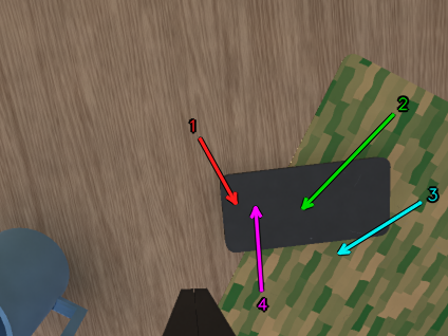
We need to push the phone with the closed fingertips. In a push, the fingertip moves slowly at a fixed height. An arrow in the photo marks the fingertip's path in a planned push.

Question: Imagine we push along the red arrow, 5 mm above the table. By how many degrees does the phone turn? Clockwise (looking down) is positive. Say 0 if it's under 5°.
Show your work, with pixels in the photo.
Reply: The push goes from (200, 138) to (235, 202).
In the photo, it goes mostly down.
The center of mass is at (304, 205).
The push's line passes left of the center of mass.
Pushing down, left of the center of mass, turns it counterclockwise.
Answer: -13
